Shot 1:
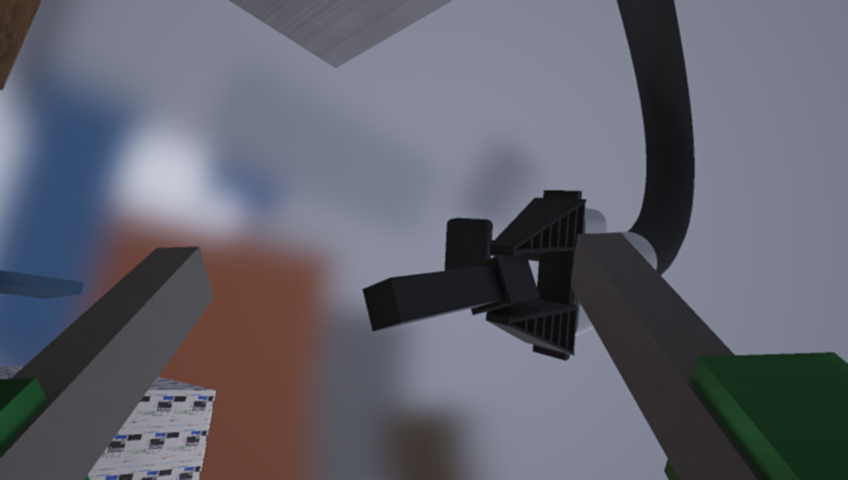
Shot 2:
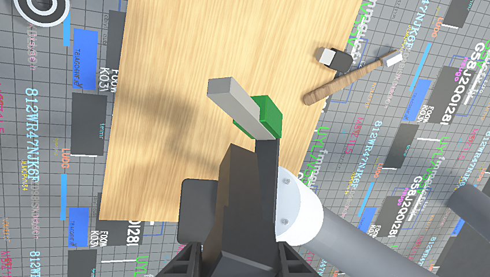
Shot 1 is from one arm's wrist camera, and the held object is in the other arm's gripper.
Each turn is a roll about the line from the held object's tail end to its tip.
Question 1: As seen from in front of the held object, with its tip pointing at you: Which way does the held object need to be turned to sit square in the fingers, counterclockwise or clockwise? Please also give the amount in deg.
24° clockwise

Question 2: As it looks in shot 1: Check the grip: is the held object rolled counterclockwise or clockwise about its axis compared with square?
Counterclockwise
